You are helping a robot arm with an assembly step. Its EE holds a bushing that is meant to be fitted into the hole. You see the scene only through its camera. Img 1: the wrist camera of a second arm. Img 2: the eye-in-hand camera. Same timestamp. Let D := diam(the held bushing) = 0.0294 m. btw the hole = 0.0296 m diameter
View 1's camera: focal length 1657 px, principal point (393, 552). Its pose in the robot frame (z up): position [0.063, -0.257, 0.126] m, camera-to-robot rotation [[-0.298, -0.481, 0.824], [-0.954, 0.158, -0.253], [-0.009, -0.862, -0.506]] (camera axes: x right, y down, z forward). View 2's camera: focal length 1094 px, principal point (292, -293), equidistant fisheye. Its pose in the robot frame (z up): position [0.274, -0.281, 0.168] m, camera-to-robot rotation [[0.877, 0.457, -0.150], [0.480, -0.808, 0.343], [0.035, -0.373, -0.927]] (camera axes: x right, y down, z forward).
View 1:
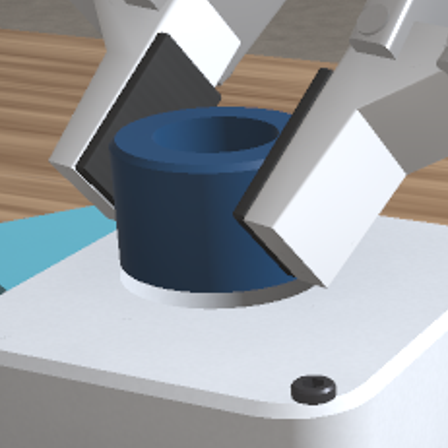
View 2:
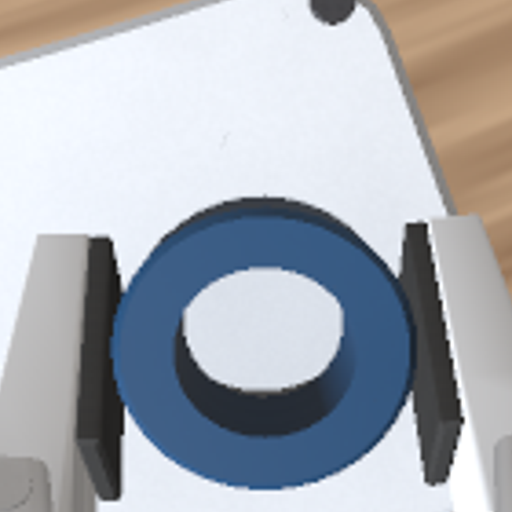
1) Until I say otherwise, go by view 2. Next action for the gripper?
It's lined up and straight, so guide it straight in.
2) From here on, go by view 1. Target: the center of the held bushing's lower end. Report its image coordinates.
(223, 255)
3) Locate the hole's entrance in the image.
(224, 269)
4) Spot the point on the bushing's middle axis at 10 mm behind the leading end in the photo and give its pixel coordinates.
(219, 186)
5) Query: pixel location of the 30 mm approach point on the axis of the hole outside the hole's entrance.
(210, 57)
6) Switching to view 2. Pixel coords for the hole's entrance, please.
(263, 319)
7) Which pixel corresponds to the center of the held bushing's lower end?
(263, 323)
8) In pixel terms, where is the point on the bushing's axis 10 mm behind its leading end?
(264, 340)
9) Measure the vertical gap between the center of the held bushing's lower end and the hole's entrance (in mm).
2.2 mm
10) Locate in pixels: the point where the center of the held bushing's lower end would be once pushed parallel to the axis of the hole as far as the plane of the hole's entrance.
(263, 319)
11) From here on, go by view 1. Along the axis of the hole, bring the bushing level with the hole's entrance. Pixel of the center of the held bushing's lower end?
(224, 269)
